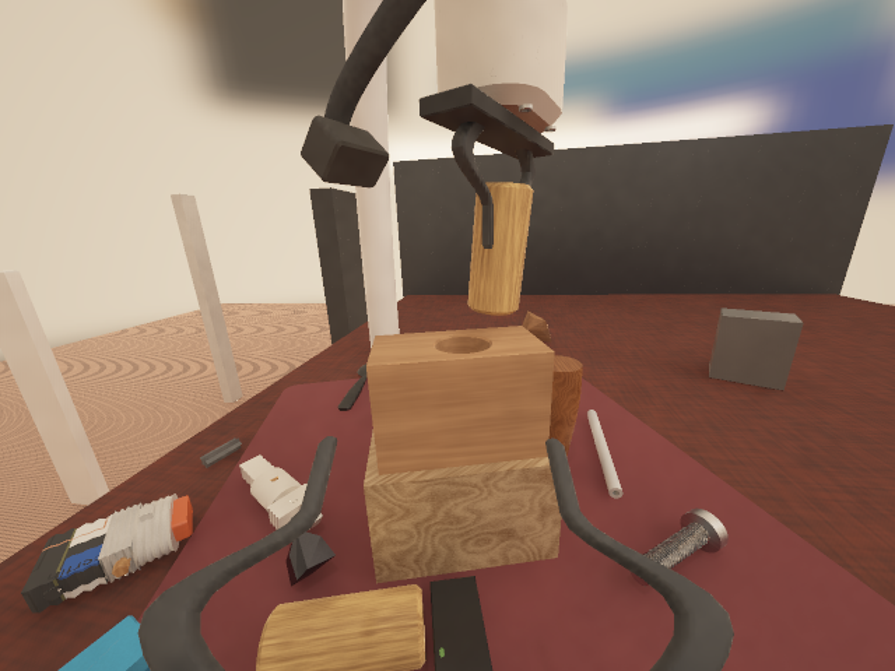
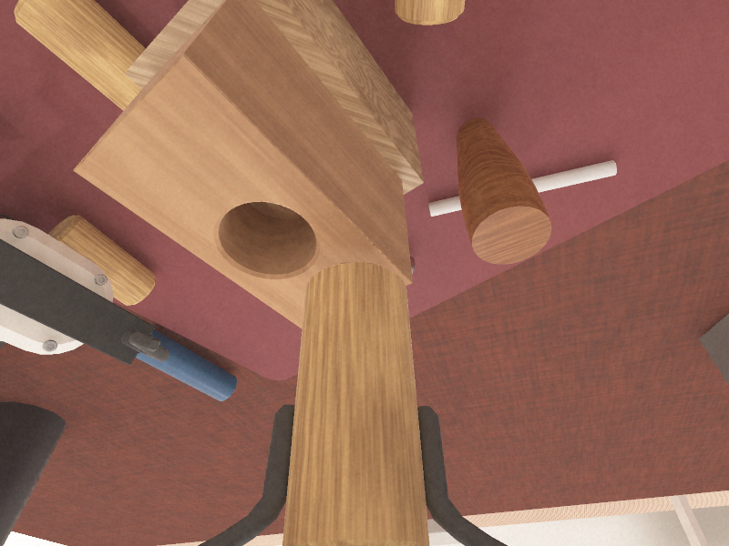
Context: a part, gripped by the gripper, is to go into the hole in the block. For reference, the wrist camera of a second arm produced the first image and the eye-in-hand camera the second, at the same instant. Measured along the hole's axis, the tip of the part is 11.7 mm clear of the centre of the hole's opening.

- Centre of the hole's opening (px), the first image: x=462, y=343
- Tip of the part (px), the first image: x=492, y=309
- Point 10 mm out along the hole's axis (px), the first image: x=462, y=322
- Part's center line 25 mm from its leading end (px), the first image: x=497, y=260
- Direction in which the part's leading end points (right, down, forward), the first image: [-0.05, 0.94, 0.33]
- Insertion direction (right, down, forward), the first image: [0.03, 0.95, 0.30]
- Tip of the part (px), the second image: x=356, y=288
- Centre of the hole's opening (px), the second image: x=267, y=243
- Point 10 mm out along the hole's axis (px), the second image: x=261, y=270
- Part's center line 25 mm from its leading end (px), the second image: x=356, y=379
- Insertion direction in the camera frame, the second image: [0.00, -0.73, 0.69]
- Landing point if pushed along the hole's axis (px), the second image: x=356, y=257
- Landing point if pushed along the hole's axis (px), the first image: x=492, y=331
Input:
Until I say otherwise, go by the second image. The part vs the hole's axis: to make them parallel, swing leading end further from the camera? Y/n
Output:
Yes
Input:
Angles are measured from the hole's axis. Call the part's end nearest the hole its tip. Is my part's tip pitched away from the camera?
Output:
No.
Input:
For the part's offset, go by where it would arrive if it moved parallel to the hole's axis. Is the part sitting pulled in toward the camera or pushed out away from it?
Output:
Pushed out away from the camera, 1 mm.
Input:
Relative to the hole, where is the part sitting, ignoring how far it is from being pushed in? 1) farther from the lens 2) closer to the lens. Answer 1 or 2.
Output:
1
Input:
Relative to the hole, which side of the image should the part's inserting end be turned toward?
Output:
Right
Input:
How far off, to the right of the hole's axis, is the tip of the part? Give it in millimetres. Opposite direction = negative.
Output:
24
